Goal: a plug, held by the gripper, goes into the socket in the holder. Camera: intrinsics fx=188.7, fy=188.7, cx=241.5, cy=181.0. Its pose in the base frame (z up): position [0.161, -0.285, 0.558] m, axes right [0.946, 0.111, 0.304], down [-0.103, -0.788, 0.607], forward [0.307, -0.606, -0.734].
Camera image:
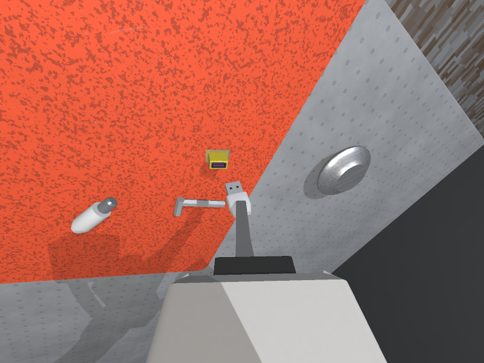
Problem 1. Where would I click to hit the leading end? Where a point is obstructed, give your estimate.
[232, 183]
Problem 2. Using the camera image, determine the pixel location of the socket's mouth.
[218, 165]
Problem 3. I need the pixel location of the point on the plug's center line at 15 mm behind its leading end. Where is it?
[237, 198]
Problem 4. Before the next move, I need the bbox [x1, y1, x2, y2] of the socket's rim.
[211, 162, 226, 167]
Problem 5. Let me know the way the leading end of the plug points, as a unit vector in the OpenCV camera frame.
[-0.29, -0.76, 0.58]
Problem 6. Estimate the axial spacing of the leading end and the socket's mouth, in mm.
23.9 mm
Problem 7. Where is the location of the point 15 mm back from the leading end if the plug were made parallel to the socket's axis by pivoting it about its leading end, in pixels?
[235, 196]
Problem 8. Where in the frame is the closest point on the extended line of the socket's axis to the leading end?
[222, 181]
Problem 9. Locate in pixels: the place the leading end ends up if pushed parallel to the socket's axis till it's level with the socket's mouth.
[227, 167]
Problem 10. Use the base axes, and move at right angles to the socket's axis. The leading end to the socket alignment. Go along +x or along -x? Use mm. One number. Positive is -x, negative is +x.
7.9
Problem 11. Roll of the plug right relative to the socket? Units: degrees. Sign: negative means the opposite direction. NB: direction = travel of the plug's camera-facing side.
-8
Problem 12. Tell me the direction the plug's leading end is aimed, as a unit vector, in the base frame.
[-0.02, 0.21, -0.98]
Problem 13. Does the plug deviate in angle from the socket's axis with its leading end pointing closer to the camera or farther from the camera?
Closer
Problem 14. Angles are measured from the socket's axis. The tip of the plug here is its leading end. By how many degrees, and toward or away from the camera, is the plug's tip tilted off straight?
14 degrees, toward the camera.
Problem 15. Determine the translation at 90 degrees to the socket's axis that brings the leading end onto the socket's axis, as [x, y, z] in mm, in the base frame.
[-7.9, 2.5, -0.7]
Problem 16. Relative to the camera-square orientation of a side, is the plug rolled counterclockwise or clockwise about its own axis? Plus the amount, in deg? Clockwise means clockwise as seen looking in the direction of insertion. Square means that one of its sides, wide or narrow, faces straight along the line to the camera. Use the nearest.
Clockwise, 13°
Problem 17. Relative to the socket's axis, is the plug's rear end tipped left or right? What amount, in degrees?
Right, 3°
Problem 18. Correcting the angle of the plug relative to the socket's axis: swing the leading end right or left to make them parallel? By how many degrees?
Right, 3°
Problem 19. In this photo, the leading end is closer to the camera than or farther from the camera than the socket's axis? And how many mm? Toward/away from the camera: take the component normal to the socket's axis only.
Farther, 4.4 mm
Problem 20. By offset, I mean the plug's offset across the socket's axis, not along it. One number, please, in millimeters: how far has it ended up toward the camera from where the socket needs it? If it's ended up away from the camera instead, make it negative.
-4.4 mm
